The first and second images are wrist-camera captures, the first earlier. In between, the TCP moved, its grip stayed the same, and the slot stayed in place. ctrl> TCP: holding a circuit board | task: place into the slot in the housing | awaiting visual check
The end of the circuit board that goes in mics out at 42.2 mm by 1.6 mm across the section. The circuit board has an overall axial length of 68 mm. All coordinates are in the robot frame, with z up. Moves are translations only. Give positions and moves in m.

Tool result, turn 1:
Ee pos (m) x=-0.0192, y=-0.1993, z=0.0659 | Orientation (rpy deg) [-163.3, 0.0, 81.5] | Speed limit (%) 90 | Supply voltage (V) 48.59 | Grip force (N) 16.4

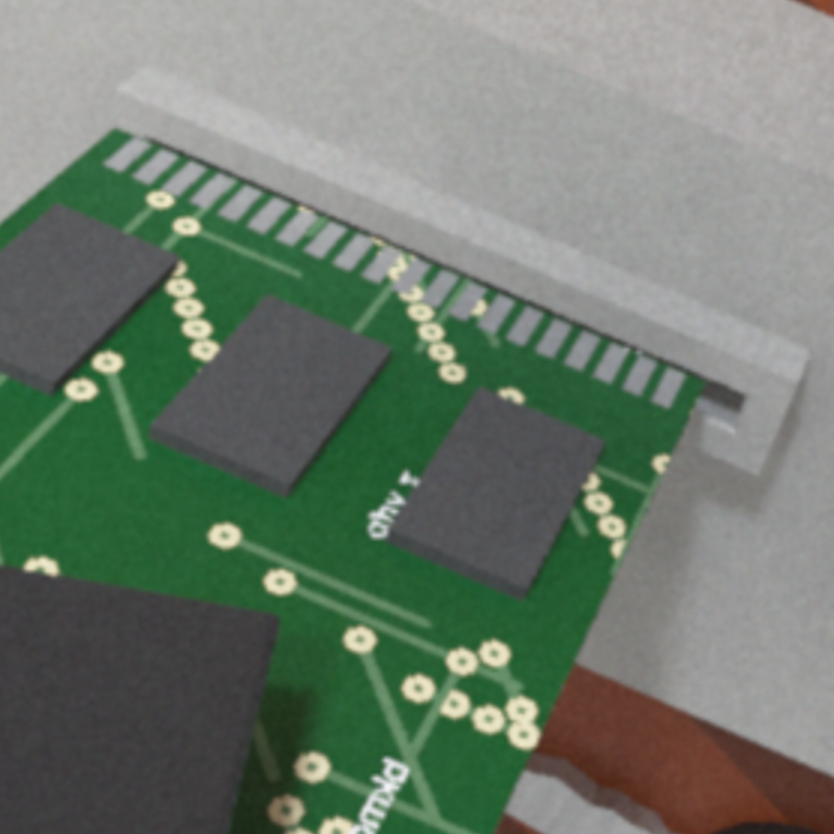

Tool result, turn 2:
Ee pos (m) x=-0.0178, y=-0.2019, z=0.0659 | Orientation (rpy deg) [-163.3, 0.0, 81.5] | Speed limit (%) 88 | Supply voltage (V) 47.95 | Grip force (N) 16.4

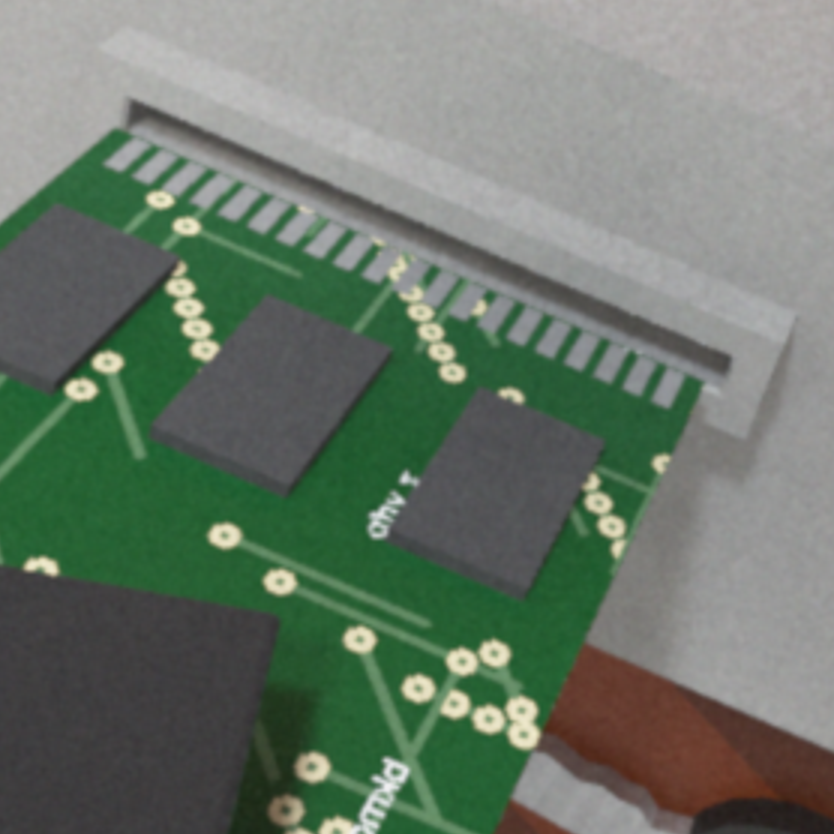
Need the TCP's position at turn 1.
x=-0.0192, y=-0.1993, z=0.0659

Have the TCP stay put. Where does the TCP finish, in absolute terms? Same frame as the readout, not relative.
x=-0.0178, y=-0.2019, z=0.0659

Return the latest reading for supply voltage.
47.95 V

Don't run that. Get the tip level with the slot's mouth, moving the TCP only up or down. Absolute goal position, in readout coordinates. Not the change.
x=-0.0178, y=-0.2019, z=0.0641
